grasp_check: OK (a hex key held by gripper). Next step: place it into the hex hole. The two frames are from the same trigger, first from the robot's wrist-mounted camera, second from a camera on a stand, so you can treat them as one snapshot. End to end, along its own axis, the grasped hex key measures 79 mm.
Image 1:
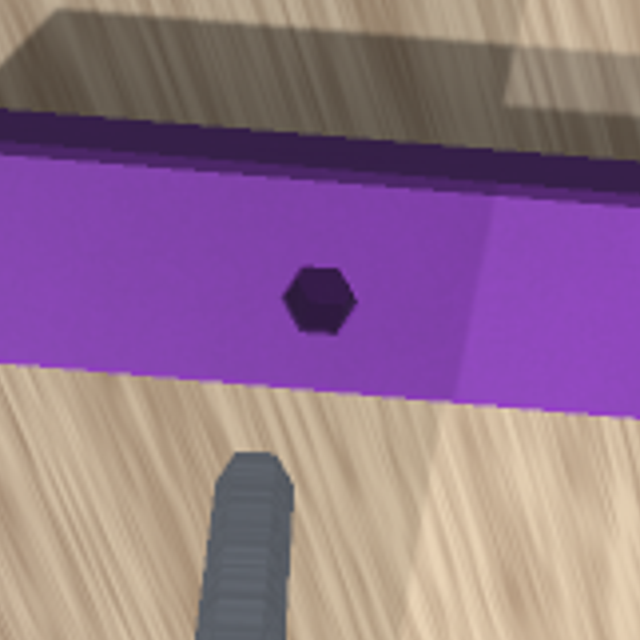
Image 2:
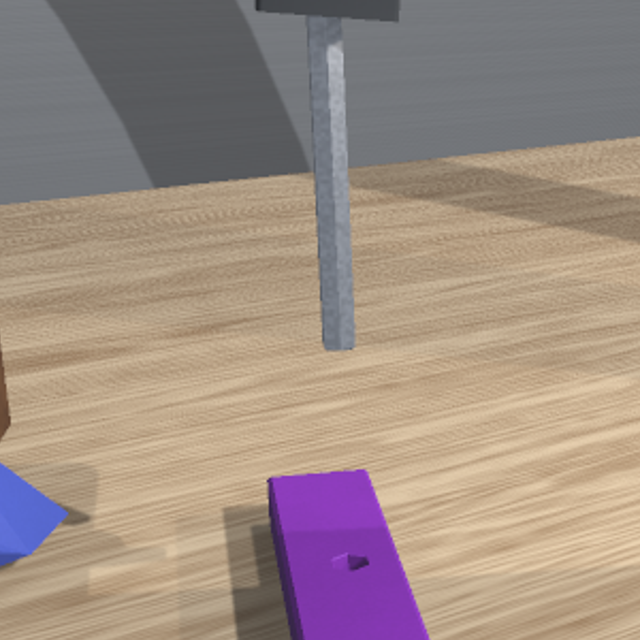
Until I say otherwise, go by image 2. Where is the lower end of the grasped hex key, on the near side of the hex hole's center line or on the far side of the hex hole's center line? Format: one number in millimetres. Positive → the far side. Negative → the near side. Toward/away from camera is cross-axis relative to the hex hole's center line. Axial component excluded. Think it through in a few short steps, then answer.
Image 2: tip at (339, 348), hex hole at (350, 561)
Image 1: tip at (255, 482), hex hole at (320, 300)
Let g be the gap along the axis, d the offset away from image 2's camera, and s the offset to the right in image 2
s ≈ -0.5 mm
In image 2 it looks 36.8 mm out along the axis: 0.89 g + 0.45 d = 36.8
In image 1 it looks -0.8 mm across the axis (right is positive): 0.99 d + 0.13 s = -0.8
Solving: g = 41.7 mm, d = -0.7 mm
Final answer: -0.7
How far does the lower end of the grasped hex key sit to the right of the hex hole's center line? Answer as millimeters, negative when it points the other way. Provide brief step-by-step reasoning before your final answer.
Tip at (339, 348), hex hole at (350, 561)
Gap along the axis ≈ 41.6 mm
Pushed straight in, it lands at (347, 563)
Its miss has a component of 2.8 px left
Scale that way ≈ 5.48 px/mm
Offset = 2.8 / 5.48 = 0.5 mm
Final answer: -0.5
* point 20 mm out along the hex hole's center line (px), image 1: (296, 382)
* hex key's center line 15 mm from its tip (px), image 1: (246, 572)
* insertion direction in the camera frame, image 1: [0.09, -0.57, 0.82]
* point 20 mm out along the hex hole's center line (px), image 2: (346, 461)
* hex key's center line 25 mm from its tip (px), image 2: (332, 202)
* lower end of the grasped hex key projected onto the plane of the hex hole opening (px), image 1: (313, 293)
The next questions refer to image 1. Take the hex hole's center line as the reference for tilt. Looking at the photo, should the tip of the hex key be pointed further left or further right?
It should be pointed further right.
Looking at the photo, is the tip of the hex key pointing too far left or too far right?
It's pointing too far left.
